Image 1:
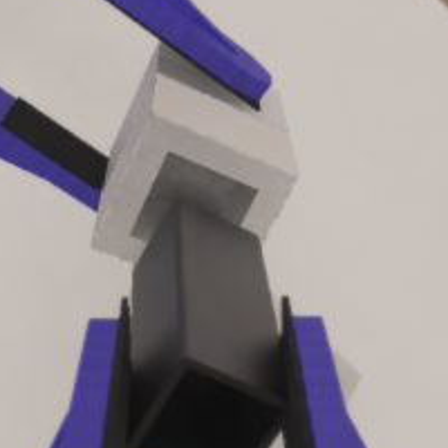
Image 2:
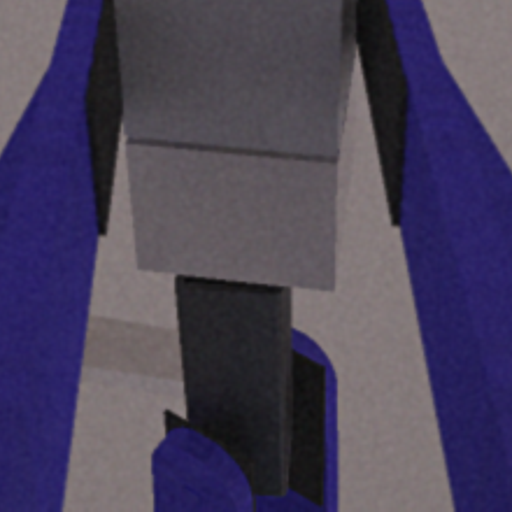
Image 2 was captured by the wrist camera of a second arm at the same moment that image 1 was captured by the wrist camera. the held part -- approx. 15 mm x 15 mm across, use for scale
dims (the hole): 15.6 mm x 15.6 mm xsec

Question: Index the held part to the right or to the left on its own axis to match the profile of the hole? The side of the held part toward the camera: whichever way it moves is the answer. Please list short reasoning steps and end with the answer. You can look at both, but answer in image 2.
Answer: Across its tip, its midline runs from (181, 246) to (287, 252)
Matched to the hole, that would run from (182, 244) to (286, 255)
So it's rolled about 4° to the right
So: left
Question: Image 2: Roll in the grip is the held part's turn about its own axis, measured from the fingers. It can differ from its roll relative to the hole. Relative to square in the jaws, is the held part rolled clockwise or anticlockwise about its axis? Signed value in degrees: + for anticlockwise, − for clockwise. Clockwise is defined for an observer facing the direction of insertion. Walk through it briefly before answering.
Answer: Across its tip, its midline runs from (181, 246) to (287, 252)
Square in the fingers, that would run from (191, 228) to (278, 272)
So it's rolled about 29° clockwise
So: -29
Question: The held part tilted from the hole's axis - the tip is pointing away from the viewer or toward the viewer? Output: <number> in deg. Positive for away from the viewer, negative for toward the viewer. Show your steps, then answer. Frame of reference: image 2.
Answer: Tip at (234, 249)
30 mm back along its center line: (241, 385)
If it were straight, that would be at (239, 391)
The difference has a component of 5.7 px away from the viewer
At about 5.39 px/mm, that's 5.7 / 5.39 = 1.1 mm
Its rear end leans asin(1.1 / 30) = 2° that way, so its tip points toward the viewer
So: -2
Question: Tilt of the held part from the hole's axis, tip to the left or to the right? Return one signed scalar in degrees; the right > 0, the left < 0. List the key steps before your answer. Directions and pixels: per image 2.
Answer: Tip at (234, 249)
30 mm back along its center line: (241, 385)
If it were straight, that would be at (239, 391)
The difference has a component of 1.7 px to the right
At about 6.47 px/mm, that's 1.7 / 6.47 = 0.3 mm
Its rear end leans asin(0.3 / 30) = 1° that way, so its tip points to the left
So: -1
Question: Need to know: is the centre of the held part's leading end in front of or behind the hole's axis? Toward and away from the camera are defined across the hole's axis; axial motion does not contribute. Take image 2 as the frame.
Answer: behind
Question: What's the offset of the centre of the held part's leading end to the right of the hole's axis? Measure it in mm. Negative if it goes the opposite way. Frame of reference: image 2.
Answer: -2.7
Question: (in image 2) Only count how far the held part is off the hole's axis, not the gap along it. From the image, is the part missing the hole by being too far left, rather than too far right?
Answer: Yes
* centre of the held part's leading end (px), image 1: (195, 256)
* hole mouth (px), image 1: (193, 212)
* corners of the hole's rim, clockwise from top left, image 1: (168, 150), (259, 190), (217, 271), (129, 235)
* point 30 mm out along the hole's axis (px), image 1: (193, 298)
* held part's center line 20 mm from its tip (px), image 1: (200, 319)
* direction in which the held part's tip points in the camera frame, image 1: [-0.06, -0.46, 0.88]
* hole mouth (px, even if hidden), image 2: (252, 213)
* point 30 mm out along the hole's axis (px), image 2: (256, 364)
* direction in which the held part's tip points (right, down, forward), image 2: [-0.01, -0.84, -0.54]
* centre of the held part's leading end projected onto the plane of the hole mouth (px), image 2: (232, 202)
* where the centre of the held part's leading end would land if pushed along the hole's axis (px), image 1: (195, 233)
